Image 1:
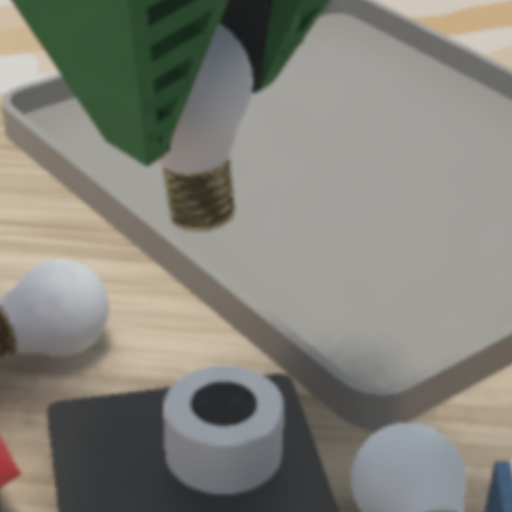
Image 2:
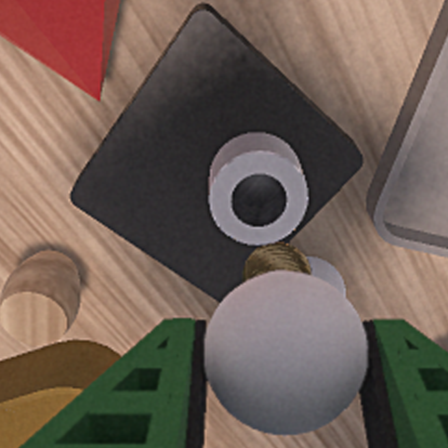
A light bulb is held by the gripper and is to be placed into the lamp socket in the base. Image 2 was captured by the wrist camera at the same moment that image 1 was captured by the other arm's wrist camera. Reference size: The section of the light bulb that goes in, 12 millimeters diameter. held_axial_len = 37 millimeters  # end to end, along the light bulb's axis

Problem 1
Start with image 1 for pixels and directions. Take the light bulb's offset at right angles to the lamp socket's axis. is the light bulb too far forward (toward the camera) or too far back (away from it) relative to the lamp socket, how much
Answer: too far back, 3.4 mm
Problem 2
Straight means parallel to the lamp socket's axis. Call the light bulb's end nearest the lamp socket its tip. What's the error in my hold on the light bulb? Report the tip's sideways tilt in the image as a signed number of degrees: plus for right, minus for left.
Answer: 6°
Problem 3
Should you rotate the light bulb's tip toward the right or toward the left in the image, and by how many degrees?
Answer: Toward the left, 6°
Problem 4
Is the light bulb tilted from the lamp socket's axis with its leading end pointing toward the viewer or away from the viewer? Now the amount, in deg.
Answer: 1 deg toward
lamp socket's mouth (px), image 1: [223, 403]
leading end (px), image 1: [203, 215]
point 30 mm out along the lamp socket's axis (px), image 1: [224, 278]
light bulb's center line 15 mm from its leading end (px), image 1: [192, 140]
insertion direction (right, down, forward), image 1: [-0.01, 0.79, 0.61]
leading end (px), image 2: [276, 273]
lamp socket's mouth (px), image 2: [259, 201]
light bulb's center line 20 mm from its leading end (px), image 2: [282, 332]
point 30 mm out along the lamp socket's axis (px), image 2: [269, 265]
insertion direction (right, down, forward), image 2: [-0.05, -0.62, 0.78]
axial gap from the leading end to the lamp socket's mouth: 41.4 mm
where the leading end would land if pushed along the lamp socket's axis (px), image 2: [260, 180]
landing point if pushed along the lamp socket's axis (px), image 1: [205, 391]
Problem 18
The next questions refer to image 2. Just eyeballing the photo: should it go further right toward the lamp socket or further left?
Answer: It should go further left.
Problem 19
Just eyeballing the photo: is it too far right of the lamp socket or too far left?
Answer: It's too far right.
